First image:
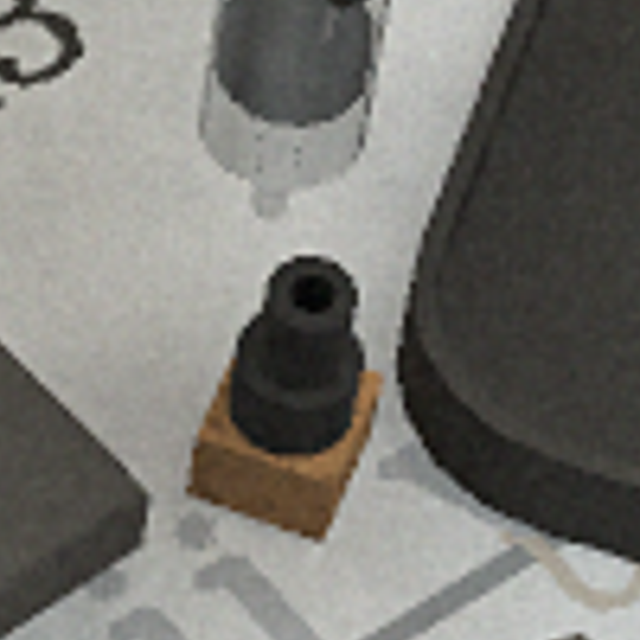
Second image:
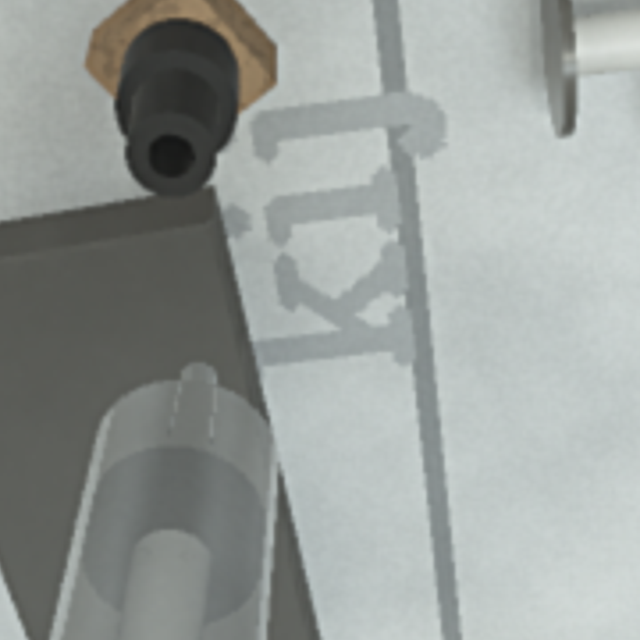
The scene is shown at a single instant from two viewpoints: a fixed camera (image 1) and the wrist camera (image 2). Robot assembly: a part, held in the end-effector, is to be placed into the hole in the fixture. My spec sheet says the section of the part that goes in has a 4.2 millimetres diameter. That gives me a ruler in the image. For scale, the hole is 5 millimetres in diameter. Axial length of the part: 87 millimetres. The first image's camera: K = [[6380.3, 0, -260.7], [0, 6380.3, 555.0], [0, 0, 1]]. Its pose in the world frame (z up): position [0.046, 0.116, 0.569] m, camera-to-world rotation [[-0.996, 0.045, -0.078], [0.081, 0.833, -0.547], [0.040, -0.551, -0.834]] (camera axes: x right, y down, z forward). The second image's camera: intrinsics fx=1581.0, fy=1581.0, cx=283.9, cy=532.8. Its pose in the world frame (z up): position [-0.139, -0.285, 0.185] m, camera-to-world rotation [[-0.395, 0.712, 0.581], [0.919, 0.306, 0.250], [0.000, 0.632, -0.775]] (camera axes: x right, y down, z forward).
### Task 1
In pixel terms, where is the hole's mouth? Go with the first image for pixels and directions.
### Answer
(312, 293)
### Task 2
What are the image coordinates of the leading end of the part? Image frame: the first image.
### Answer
(269, 209)
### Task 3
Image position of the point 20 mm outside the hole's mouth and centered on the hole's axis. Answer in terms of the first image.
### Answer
(334, 178)
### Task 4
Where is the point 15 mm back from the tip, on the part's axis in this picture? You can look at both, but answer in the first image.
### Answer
(284, 113)
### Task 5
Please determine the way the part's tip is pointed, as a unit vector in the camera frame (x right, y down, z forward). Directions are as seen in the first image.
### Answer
[-0.03, 0.58, 0.81]
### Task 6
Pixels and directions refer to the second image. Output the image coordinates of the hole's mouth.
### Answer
(170, 156)
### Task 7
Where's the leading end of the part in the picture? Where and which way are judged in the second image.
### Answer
(199, 377)
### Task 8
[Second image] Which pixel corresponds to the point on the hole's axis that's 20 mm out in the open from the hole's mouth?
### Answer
(159, 250)
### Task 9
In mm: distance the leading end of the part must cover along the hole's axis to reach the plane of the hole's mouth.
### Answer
25.6 mm
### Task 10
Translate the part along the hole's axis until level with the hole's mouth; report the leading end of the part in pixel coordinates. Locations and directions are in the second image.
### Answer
(208, 246)
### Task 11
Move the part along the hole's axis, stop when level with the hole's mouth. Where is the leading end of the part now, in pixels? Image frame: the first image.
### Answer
(242, 356)
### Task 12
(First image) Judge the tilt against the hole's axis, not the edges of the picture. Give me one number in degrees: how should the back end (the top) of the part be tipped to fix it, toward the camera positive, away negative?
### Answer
+2°
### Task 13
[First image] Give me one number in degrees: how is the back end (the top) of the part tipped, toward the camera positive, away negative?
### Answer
-2°
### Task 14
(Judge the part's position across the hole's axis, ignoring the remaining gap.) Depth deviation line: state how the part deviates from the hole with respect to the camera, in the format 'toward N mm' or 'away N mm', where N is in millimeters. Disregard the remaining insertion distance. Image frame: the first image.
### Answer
toward 9.6 mm
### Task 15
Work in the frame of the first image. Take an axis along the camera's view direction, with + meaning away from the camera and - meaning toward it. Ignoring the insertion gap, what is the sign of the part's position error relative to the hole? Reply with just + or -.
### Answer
-
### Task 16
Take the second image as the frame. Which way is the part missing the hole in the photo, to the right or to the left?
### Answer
It's missing it to the right.
